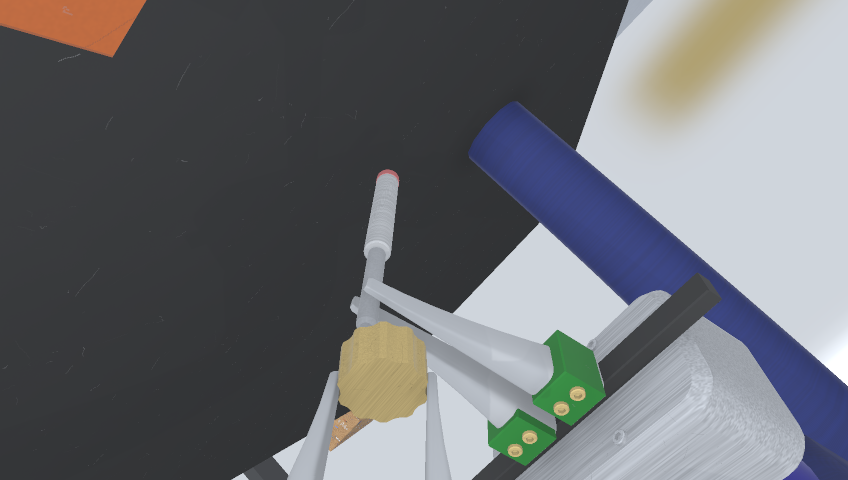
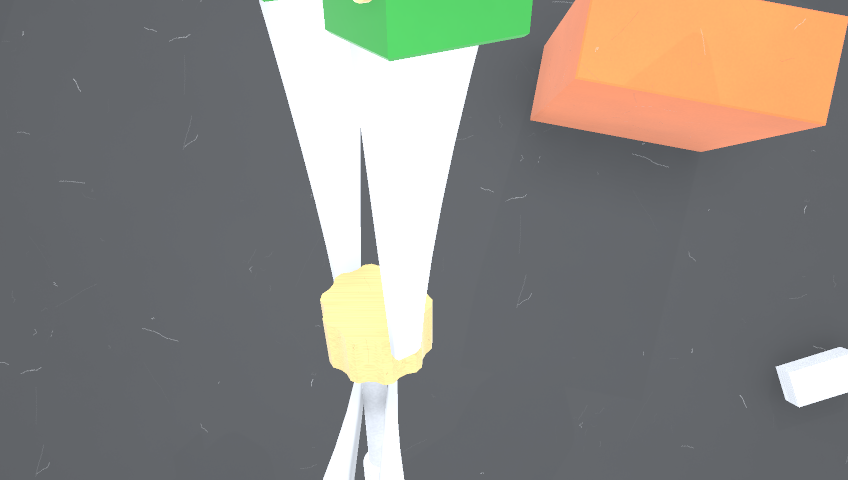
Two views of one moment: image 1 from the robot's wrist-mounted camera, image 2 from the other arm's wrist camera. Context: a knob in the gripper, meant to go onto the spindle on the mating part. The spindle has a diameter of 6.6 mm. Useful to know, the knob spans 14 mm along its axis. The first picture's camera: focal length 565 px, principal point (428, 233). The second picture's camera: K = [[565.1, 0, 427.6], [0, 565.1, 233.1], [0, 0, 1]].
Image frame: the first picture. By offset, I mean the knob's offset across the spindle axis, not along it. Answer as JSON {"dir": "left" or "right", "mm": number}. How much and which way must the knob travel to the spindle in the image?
{"dir": "left", "mm": 6.1}
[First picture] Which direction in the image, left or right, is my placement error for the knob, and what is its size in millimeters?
Right, 6.1 mm
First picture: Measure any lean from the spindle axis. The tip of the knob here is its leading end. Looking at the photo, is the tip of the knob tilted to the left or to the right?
To the left.
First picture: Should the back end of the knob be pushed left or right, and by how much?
Left, 3°
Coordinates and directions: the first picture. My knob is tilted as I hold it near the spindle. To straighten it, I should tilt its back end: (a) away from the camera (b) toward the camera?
b
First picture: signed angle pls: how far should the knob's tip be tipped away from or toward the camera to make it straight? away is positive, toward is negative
+2°
